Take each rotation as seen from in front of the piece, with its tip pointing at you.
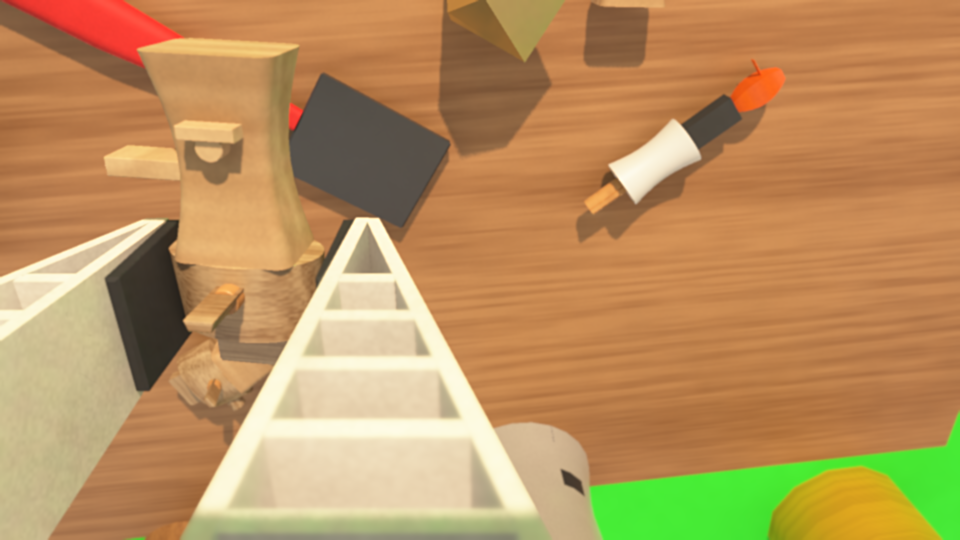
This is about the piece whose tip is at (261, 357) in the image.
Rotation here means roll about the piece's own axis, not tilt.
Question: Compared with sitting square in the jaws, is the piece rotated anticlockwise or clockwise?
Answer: Anticlockwise
